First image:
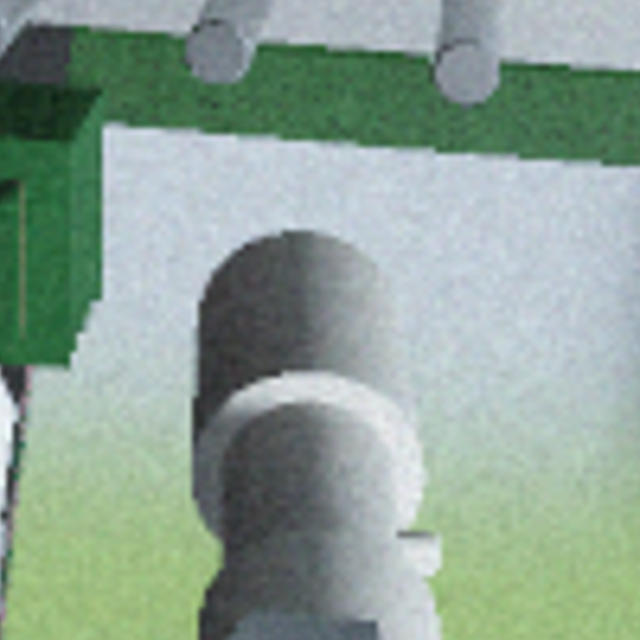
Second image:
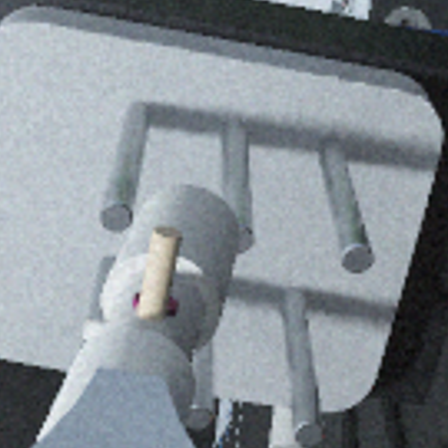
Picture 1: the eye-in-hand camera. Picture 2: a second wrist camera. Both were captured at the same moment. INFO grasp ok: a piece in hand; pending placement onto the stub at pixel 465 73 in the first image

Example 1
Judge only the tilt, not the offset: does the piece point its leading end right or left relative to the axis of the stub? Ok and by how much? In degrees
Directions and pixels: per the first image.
left, 7°
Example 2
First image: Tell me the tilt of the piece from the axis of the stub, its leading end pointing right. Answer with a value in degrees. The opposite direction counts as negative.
-7
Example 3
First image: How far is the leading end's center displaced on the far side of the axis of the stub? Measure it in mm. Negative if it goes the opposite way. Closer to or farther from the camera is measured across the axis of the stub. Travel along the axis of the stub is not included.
12
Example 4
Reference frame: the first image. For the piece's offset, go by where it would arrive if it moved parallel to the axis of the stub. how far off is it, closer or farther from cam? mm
farther, 12 mm
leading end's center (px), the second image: (188, 232)
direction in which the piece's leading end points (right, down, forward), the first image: [-0.14, -0.28, 0.95]
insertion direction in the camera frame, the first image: [-0.02, -0.27, 0.96]
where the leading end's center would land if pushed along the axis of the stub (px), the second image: (192, 165)
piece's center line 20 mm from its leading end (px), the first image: (306, 455)
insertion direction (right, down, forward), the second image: [-0.02, -0.27, 0.96]
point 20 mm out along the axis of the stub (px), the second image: (104, 273)
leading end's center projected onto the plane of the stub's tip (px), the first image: (328, 196)
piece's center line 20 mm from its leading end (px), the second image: (164, 296)
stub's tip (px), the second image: (115, 217)
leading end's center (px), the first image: (298, 322)
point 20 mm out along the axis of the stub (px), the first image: (458, 158)
